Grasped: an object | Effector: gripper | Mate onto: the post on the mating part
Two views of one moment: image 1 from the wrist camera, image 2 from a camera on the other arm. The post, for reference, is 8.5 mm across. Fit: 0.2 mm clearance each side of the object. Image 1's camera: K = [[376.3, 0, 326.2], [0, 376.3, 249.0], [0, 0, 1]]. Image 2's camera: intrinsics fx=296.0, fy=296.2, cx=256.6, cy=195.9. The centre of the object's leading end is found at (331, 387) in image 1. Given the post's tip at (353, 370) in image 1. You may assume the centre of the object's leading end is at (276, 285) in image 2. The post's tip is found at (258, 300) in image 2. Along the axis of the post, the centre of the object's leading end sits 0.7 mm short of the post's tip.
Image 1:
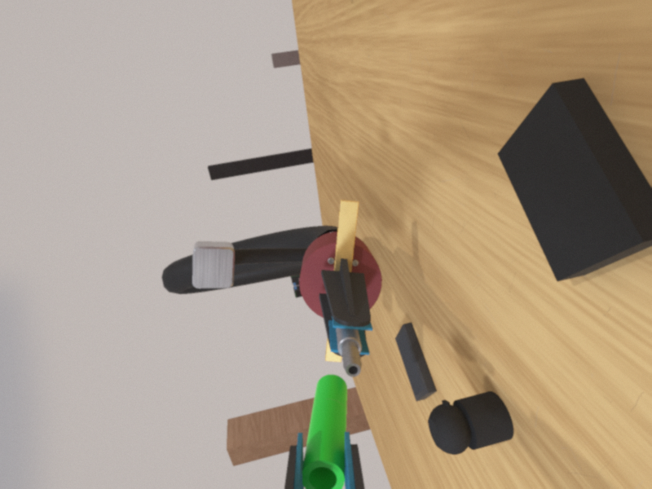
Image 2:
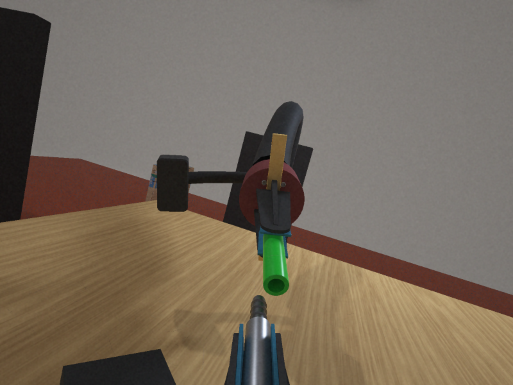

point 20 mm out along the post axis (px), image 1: (357, 398)
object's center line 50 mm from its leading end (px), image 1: (322, 478)
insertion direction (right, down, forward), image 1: [-0.02, -0.23, 0.97]
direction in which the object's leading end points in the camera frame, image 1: [0.07, -0.22, 0.97]
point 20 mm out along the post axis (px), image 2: (259, 279)
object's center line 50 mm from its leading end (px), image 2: (272, 238)
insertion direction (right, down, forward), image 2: [-0.02, 0.28, -0.96]
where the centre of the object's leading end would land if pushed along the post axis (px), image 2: (276, 286)
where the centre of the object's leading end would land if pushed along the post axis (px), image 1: (331, 387)
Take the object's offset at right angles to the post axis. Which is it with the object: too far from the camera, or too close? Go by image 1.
Too far from the camera, 7.3 mm.
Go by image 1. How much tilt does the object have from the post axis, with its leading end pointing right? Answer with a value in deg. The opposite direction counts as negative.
5
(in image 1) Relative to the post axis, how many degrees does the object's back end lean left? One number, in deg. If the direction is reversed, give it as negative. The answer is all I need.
5
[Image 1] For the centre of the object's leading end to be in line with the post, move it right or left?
right
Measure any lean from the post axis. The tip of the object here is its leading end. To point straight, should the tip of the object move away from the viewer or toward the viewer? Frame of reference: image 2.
toward
